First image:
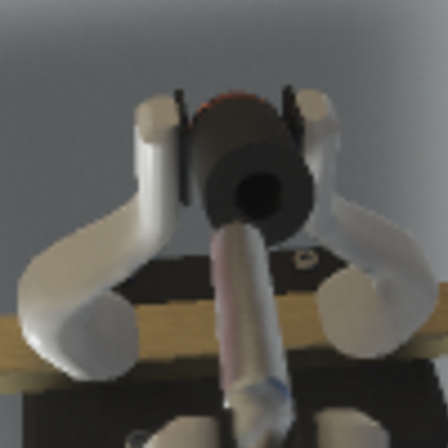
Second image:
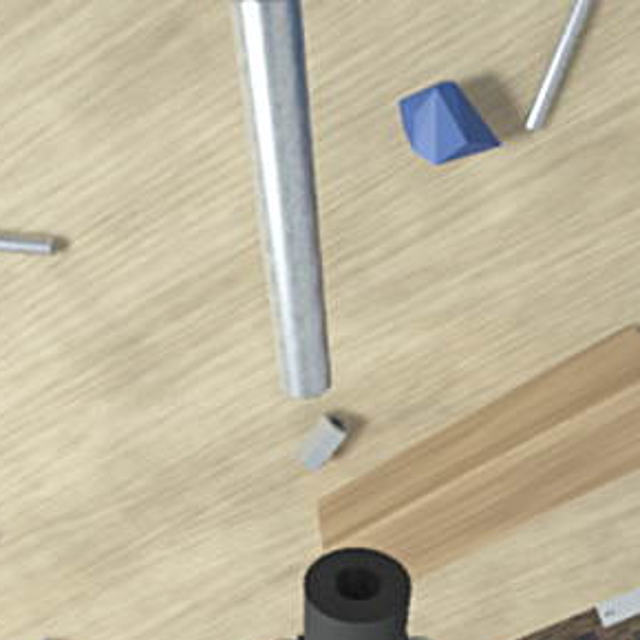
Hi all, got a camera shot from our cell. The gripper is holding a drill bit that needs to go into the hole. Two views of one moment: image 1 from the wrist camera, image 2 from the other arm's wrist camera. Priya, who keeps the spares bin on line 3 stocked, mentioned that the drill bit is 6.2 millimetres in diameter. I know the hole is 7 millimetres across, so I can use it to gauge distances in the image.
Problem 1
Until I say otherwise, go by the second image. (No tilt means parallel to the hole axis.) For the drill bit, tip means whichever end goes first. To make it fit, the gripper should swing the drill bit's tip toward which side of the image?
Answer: Left
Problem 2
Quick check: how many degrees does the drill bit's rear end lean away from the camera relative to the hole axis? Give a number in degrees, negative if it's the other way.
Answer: -0.6
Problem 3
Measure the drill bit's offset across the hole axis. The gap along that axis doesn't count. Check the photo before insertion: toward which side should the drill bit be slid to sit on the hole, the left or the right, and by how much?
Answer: The right, 7 mm
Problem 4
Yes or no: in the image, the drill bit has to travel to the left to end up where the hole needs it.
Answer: No
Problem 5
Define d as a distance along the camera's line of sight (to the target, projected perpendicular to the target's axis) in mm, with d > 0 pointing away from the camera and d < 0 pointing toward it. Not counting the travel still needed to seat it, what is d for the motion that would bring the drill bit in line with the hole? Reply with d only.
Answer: -5
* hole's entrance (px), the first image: (259, 196)
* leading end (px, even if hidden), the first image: (237, 245)
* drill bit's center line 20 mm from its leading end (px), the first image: (247, 322)
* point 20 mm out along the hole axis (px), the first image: (284, 252)
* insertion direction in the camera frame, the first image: [-0.19, -0.37, 0.91]
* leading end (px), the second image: (306, 389)
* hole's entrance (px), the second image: (357, 582)
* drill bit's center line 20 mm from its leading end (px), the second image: (287, 210)
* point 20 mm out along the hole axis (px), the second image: (363, 466)
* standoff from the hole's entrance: 28 mm
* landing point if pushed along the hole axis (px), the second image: (309, 560)
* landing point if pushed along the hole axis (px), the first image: (209, 165)
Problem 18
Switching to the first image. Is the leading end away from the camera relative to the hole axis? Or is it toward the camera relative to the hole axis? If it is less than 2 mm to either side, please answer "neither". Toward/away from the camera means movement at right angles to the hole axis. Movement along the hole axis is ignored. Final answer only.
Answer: toward
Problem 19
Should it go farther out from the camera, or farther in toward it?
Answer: Farther out from the camera, 7 mm.
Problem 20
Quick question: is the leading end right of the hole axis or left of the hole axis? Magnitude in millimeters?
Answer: 5 mm left
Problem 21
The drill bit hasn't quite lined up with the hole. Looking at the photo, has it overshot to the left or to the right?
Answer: It has overshot to the left.
